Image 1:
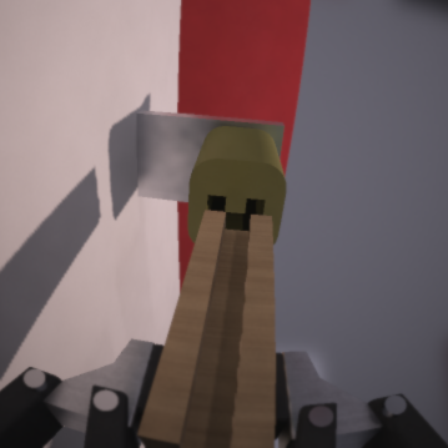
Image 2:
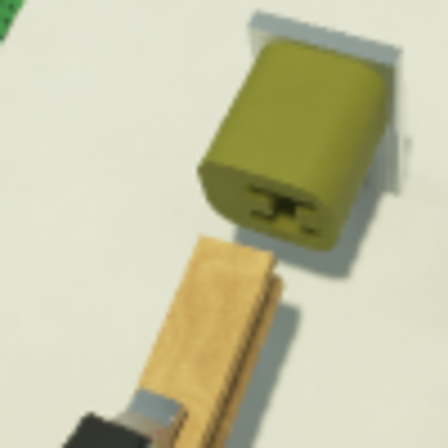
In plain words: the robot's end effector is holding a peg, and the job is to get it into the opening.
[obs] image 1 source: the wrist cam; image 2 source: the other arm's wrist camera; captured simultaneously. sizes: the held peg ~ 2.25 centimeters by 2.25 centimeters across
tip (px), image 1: (236, 239)
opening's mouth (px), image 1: (233, 221)
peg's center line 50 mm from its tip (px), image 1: (219, 364)
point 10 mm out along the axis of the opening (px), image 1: (233, 235)
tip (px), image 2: (243, 260)
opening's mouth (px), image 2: (283, 213)
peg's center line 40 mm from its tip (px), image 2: (194, 385)
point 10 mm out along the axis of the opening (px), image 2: (270, 241)
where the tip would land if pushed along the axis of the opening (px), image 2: (268, 207)
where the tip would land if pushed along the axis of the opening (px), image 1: (237, 212)
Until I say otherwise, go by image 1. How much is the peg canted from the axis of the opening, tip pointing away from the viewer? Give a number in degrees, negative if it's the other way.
-2
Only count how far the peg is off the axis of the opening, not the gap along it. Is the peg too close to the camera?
Yes.
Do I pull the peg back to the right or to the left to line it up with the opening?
left
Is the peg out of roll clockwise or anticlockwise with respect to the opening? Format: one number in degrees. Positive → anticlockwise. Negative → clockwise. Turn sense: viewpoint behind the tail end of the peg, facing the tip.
+1
